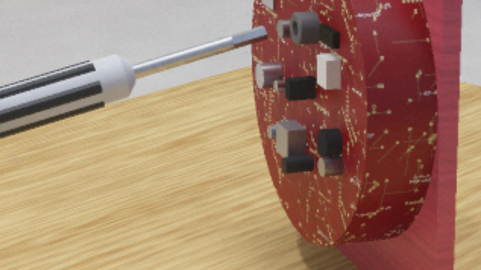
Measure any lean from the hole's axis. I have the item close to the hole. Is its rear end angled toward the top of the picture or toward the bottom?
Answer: Bottom
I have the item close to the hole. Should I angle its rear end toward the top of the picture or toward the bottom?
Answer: Top
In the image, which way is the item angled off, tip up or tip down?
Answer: Tip up
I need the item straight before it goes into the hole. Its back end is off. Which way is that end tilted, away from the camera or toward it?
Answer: Away from the camera.
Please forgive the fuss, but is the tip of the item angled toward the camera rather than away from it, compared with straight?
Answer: Yes
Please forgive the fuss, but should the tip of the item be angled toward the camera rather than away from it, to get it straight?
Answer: No
